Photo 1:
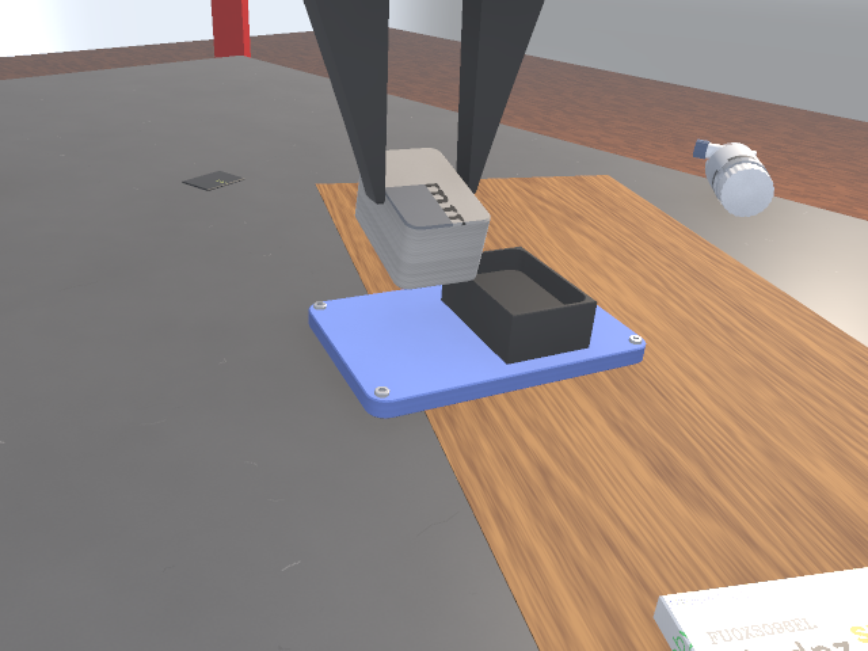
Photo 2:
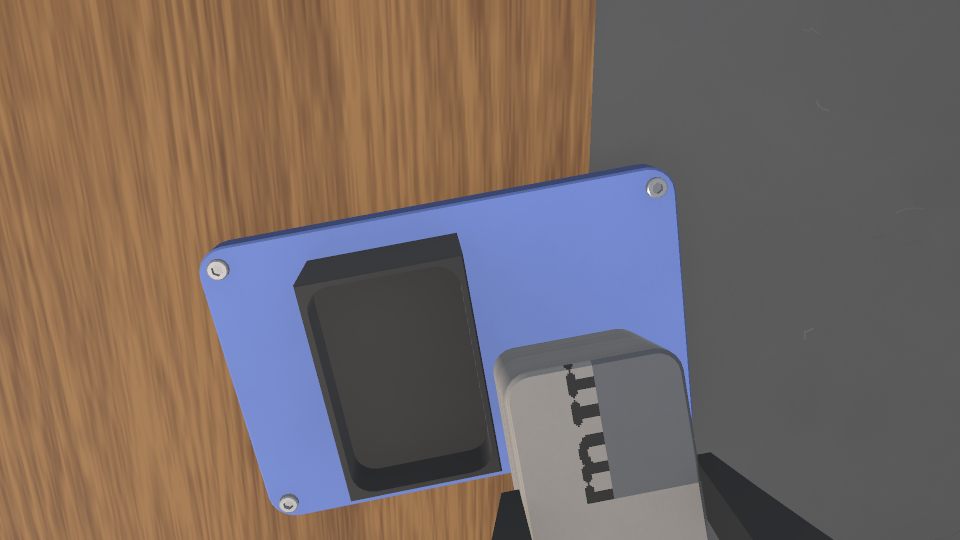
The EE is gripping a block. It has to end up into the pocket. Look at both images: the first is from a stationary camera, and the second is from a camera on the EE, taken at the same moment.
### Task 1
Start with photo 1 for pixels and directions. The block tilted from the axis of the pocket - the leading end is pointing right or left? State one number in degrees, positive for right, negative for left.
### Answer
-7

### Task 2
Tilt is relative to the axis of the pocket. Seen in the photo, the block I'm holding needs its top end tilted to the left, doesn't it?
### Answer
Yes

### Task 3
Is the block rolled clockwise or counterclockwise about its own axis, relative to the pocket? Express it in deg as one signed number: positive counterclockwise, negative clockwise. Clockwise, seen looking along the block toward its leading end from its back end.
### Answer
-1

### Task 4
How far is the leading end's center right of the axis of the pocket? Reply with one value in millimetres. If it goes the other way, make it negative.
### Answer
-44.2

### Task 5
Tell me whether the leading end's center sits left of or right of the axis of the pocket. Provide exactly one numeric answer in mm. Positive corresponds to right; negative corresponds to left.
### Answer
-44.2

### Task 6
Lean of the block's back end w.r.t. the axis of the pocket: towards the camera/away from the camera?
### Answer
towards

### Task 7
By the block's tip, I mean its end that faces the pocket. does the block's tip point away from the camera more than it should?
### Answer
yes
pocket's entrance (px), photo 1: (517, 277)
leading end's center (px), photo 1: (413, 245)
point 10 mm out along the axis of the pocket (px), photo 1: (520, 255)
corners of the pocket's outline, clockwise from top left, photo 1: (449, 257), (519, 247), (591, 300), (514, 313)
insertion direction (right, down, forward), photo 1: [-0.06, 0.88, 0.48]
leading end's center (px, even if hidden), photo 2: (582, 450)
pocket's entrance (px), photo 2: (403, 384)
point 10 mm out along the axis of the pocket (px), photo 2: (403, 404)
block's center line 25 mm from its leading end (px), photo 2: (608, 490)
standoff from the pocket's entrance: 11.1 mm
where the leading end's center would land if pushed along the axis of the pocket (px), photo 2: (571, 427)
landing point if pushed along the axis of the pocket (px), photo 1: (412, 269)
